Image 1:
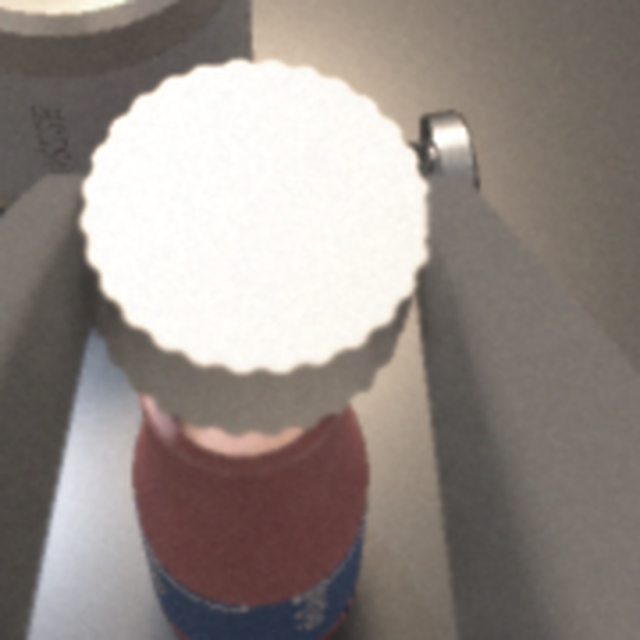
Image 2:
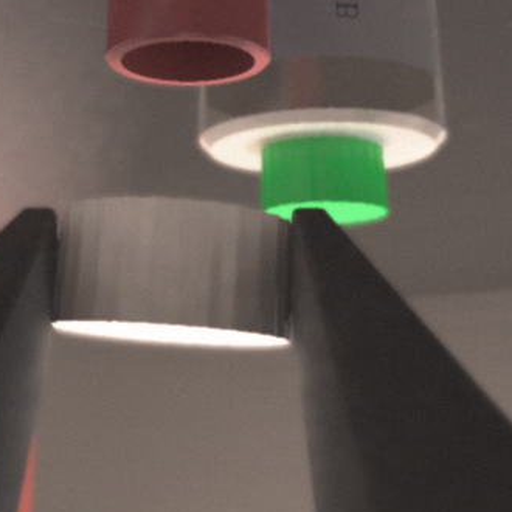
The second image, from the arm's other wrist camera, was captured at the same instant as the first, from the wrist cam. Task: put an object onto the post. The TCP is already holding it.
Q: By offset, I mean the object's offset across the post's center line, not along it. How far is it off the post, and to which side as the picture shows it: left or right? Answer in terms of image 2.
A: 1.1 mm to the left
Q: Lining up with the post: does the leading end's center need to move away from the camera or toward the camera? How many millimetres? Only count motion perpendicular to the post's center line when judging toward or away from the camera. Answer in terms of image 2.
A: away, 0.5 mm
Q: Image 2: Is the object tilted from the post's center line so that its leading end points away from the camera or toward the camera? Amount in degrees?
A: 0°
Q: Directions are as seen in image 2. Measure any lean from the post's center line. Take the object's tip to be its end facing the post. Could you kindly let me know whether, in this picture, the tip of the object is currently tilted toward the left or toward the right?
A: The tip is tilted toward the right.
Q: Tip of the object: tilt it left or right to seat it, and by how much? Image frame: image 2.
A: Left by 4°
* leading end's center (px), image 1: (250, 278)
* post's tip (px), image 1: (244, 366)
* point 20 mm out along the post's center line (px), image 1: (238, 276)
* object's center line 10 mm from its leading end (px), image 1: (255, 225)
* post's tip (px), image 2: (188, 62)
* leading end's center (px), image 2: (178, 219)
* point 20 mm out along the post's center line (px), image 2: (187, 215)
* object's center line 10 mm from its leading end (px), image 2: (171, 302)
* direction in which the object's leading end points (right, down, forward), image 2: [0.07, -0.93, 0.37]
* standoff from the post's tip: 20.6 mm
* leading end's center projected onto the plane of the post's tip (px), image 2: (179, 61)
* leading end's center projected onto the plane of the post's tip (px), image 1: (255, 371)
